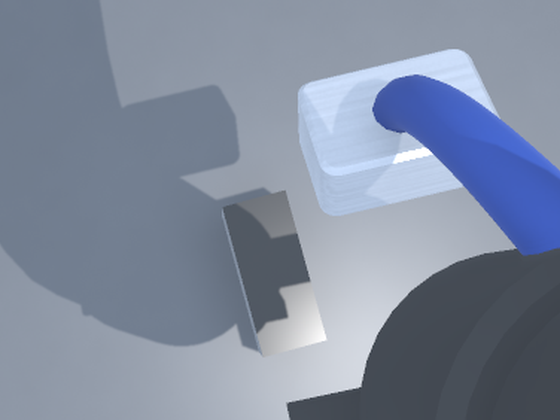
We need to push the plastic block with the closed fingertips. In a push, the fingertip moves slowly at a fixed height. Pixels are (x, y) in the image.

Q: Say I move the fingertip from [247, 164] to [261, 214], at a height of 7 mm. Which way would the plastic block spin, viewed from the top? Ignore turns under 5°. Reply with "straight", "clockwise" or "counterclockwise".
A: straight
